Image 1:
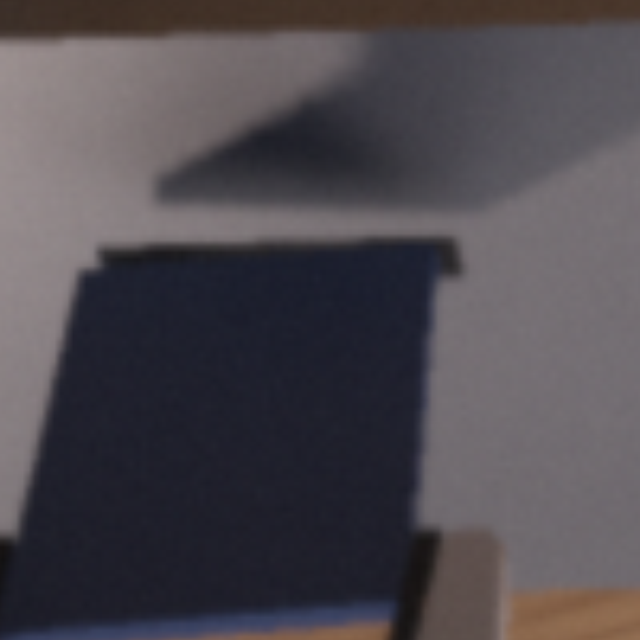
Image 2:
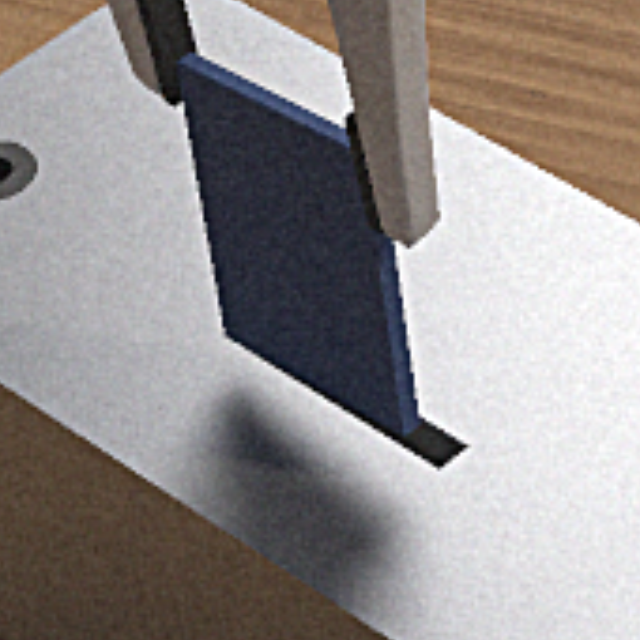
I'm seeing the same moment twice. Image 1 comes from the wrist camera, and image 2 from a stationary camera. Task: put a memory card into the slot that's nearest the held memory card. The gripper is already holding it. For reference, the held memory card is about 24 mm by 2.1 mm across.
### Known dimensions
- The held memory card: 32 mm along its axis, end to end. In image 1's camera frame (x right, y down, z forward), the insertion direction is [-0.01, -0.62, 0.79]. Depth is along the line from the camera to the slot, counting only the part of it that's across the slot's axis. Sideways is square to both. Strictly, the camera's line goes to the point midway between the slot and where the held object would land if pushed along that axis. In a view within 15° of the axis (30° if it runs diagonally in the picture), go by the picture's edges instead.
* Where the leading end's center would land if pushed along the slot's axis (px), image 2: (324, 414)
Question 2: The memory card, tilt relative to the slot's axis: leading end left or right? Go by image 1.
Left
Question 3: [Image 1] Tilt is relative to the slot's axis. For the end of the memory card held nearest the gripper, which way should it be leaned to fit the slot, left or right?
left
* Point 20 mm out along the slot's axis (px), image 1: (218, 467)
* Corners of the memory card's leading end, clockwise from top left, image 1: (79, 266), (434, 240), (439, 262), (86, 289)
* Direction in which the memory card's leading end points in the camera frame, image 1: [-0.11, -0.62, 0.78]
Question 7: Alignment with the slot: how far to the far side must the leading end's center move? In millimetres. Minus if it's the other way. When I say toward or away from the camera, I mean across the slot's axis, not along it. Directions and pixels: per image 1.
3.4
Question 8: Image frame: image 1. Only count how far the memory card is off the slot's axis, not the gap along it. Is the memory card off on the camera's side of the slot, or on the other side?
the camera's side
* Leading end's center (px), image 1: (260, 264)
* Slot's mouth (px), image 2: (353, 395)
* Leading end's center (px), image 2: (321, 381)
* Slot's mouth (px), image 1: (279, 262)
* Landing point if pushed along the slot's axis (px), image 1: (273, 223)
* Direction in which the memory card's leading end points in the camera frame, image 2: [0.09, 0.80, 0.59]
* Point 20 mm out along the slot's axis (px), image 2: (338, 236)
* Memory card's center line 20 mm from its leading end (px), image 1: (227, 479)
